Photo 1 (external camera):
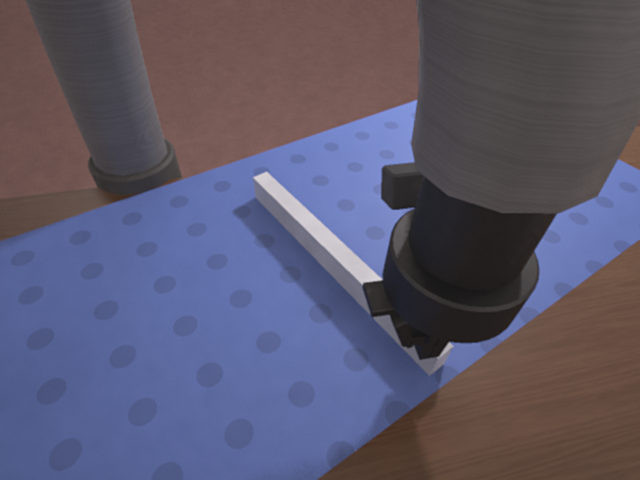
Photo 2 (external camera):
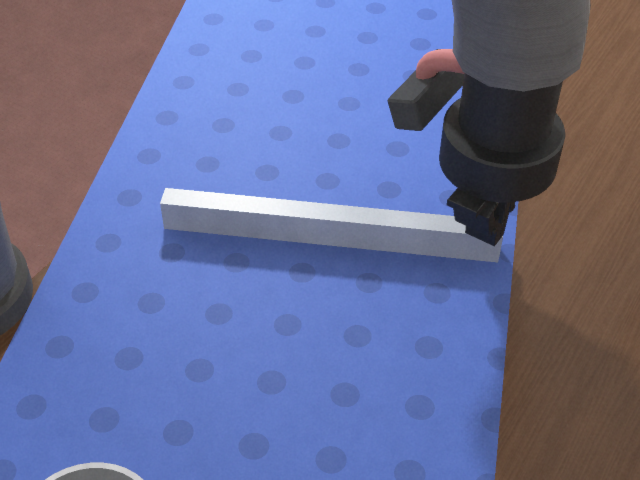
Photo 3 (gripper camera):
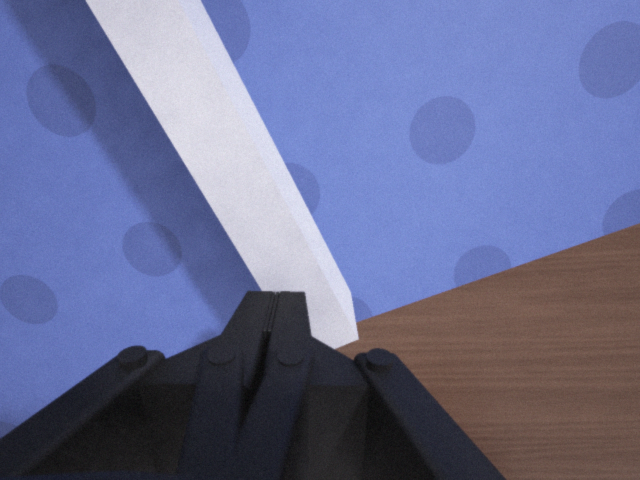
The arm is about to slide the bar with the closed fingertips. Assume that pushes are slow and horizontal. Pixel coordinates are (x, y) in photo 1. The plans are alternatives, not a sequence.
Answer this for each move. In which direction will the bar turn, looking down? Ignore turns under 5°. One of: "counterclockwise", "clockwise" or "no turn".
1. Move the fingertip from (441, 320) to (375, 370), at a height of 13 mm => clockwise
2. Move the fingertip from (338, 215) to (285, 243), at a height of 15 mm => counterclockwise
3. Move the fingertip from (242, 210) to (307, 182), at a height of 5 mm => clockwise
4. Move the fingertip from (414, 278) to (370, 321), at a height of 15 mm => clockwise
